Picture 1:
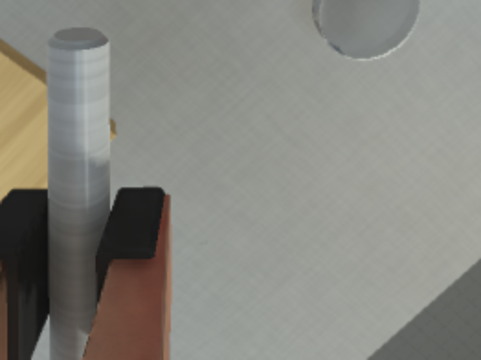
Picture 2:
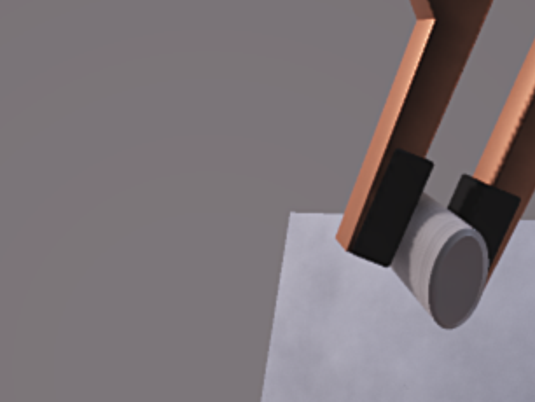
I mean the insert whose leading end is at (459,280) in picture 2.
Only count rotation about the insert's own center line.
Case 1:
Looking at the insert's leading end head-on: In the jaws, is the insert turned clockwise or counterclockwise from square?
counterclockwise

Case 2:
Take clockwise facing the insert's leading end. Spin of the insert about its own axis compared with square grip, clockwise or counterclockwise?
counterclockwise

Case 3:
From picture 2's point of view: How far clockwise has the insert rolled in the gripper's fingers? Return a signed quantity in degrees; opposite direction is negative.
-11.8

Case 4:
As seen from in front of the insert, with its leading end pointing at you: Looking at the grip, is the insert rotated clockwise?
no
